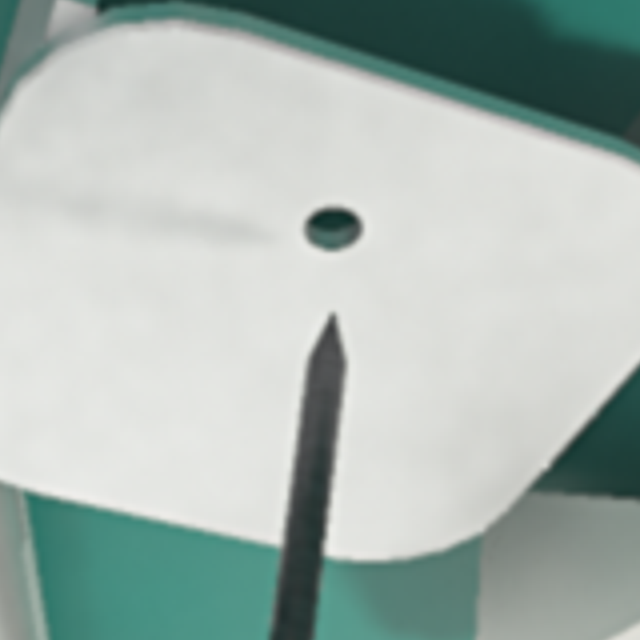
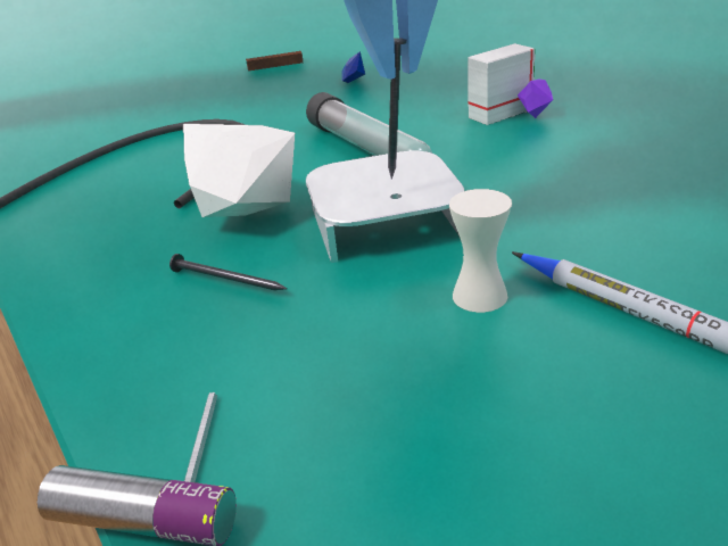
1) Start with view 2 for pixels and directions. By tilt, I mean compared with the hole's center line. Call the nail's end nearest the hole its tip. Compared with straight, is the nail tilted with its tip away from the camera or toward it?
It's tilted with its tip toward the camera.
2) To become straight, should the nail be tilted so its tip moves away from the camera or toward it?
It should be tilted so its tip moves away from the camera.
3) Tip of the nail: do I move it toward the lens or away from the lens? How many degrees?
Away from the lens, 3°
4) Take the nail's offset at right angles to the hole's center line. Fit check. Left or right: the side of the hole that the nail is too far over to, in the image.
Left
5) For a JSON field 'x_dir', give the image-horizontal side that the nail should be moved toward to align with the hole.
right
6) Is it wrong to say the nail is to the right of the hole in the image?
Yes
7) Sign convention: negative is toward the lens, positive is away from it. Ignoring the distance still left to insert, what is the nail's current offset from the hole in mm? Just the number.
1.9
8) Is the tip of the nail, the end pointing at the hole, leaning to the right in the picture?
No
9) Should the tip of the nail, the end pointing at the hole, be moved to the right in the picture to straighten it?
Yes
